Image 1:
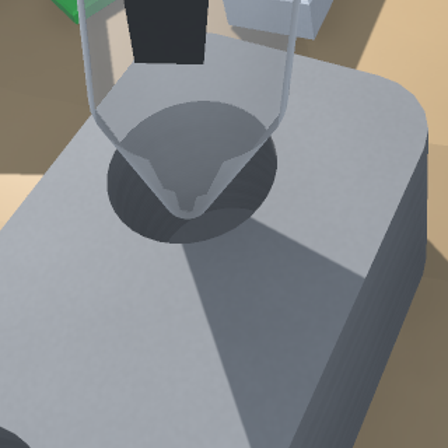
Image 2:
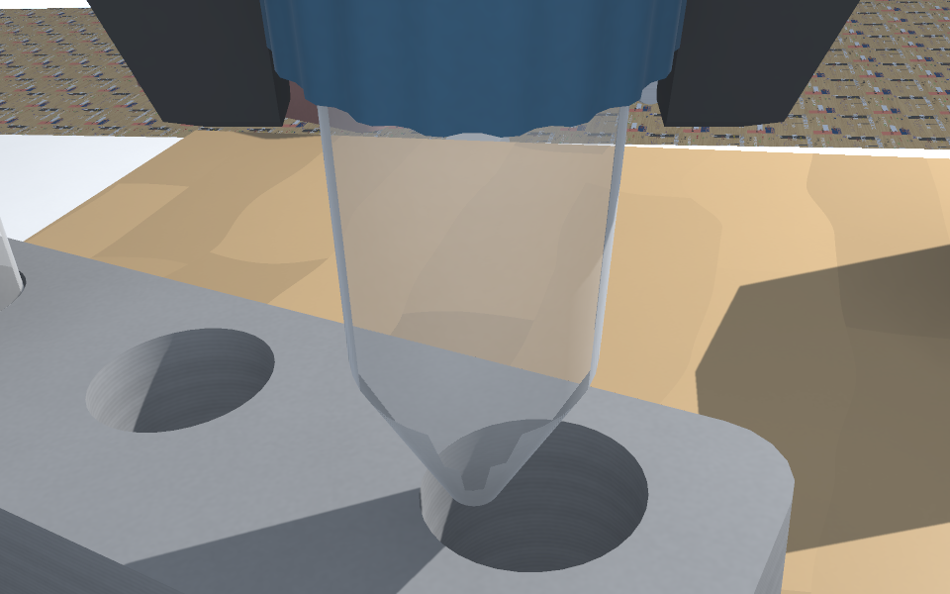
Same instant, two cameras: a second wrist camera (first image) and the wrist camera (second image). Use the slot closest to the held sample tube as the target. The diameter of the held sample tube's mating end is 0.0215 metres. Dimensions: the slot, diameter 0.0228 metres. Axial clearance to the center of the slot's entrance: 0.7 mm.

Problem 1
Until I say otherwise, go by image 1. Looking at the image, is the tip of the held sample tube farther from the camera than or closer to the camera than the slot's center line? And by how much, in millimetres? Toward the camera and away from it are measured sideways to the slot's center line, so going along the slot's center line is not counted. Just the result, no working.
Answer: 5.5 mm closer
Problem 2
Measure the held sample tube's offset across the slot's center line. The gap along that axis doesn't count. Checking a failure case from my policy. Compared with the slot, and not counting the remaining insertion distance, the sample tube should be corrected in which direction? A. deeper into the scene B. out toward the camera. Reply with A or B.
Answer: A
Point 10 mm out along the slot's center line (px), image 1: (173,118)
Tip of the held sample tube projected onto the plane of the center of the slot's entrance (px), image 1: (188,204)
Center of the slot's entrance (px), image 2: (532,487)
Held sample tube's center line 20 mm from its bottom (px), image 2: (473,339)
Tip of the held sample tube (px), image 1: (187,201)
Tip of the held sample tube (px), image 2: (473,483)
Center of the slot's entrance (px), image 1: (190,166)
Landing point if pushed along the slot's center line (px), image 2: (474,489)
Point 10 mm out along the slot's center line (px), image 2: (528,406)
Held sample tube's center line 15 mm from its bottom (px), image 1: (187,117)
